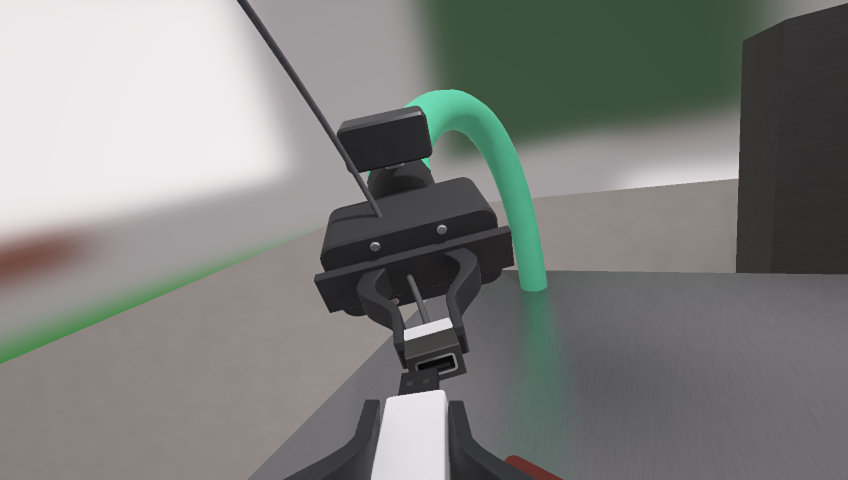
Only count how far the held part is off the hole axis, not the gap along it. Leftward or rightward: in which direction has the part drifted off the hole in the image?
Leftward
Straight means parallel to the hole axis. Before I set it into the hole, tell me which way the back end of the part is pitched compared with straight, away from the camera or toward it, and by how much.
Away from the camera by 8.0°
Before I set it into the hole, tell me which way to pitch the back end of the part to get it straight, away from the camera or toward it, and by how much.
Toward the camera by 8.0°
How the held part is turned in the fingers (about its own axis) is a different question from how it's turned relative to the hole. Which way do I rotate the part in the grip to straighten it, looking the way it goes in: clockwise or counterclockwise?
clockwise
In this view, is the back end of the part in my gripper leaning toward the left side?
Yes
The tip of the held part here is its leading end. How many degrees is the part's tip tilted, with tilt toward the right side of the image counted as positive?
8.9°
